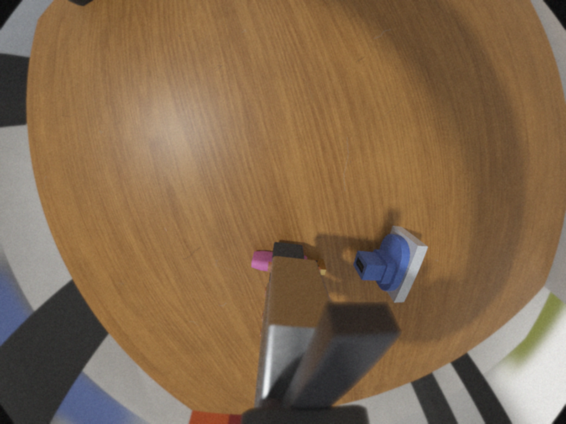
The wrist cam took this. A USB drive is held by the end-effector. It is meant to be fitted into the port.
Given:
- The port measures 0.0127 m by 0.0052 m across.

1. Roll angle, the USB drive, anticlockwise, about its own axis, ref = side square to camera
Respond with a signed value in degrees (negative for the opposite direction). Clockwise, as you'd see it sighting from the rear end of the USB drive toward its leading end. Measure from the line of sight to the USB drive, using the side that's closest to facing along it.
-36

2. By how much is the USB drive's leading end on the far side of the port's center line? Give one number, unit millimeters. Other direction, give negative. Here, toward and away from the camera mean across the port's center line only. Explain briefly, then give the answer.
Leading end at x=324, y=267, port at x=359, y=264
Gap along the axis ≈ 19.8 mm
Pushed straight in, it lands at x=352, y=269
Its miss has a component of 7.2 px further from the camera
Scale that way ≈ 0.61 px/mm
Offset = 7.2 / 0.61 = 11.8 mm
=> 11.8
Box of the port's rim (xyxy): [355, 256, 364, 273]
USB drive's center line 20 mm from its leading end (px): x=294, y=264
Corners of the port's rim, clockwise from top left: x=357, y=256, x=364, y=266, x=361, y=273, x=355, y=263
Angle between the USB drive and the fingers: 90°
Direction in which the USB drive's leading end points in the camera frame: [0.99, 0.13, 0.04]
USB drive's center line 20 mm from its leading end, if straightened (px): x=294, y=264
